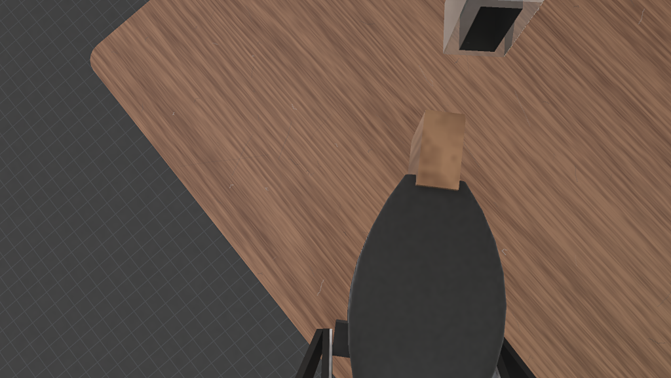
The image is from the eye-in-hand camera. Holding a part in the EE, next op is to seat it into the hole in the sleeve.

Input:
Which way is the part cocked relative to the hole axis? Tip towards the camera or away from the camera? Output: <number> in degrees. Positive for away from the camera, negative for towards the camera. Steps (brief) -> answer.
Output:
If it were straight, the part would be seen about 74° from end-on
It's seen about 73° from end-on
Its rear end leans 74 - 73 = 1° towards the camera, so its tip points away from the camera
=> 1

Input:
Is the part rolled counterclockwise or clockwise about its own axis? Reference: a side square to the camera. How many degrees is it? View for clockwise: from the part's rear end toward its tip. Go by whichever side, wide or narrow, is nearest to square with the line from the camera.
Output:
Clockwise, 7°

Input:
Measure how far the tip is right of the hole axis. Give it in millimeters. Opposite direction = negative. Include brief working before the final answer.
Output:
Tip at (436, 126), hole at (488, 31)
Gap along the axis ≈ 27.8 mm
Pushed straight in, it lands at (440, 25)
Its miss has a component of 48.2 px left
Scale that way ≈ 3.83 px/mm
Offset = 48.2 / 3.83 = 12.6 mm
=> -12.6

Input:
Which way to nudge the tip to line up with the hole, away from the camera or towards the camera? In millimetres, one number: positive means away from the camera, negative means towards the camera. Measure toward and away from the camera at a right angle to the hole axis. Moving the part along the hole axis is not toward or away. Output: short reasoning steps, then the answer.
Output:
Tip at (436, 126), hole at (488, 31)
Gap along the axis ≈ 27.8 mm
Pushed straight in, it lands at (440, 25)
Its miss has a component of 7.3 px towards the camera
Scale that way ≈ 1.63 px/mm
Offset = 7.3 / 1.63 = 4.5 mm
=> 4.5

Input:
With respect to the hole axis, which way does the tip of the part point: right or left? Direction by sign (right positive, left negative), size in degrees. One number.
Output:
4

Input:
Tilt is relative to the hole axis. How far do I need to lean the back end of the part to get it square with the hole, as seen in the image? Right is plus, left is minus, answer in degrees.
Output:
4°

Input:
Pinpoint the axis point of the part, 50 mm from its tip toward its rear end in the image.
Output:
(415, 322)

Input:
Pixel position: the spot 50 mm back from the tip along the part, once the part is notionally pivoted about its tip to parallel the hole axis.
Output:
(430, 323)

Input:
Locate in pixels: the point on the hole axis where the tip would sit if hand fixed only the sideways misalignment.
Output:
(486, 131)

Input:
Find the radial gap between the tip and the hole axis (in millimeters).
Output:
13.4 mm
